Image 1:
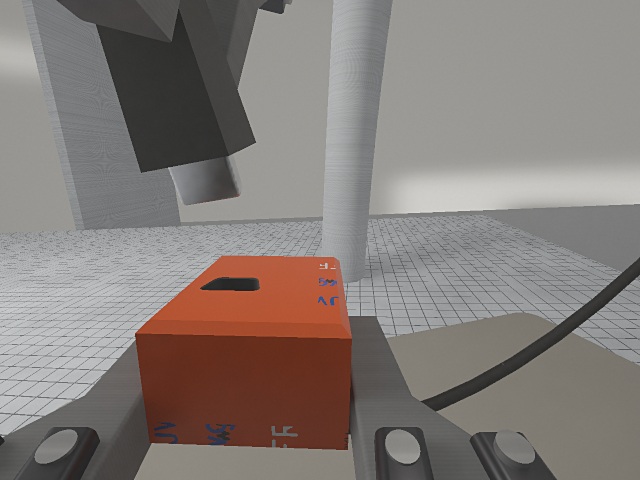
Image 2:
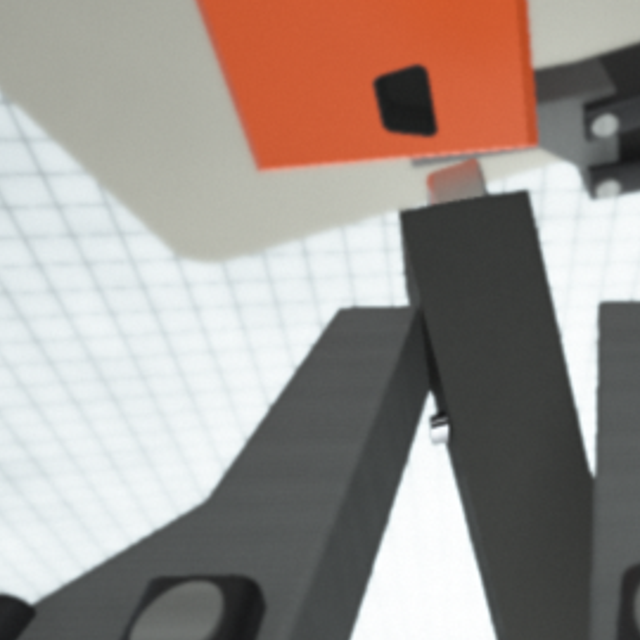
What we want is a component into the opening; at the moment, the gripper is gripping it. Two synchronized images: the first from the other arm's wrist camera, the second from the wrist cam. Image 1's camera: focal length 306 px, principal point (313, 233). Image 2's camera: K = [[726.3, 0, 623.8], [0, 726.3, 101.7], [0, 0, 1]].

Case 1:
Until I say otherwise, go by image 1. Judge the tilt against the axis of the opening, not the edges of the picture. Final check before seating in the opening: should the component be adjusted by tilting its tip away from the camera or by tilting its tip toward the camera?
It should be adjusted by tilting its tip 7° toward the camera.
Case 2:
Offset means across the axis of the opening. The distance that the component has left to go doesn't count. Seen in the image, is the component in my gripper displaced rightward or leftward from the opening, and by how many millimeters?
Leftward, 2.2 mm
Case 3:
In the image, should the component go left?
No
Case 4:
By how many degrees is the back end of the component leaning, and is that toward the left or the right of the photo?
14°, toward the left.
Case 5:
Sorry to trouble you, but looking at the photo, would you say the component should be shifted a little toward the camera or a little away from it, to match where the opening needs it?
away
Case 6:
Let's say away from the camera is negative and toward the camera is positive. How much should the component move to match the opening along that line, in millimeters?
-6.9 mm
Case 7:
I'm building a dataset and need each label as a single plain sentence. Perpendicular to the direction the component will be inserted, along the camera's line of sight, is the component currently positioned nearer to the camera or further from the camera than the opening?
It is positioned nearer to the camera.
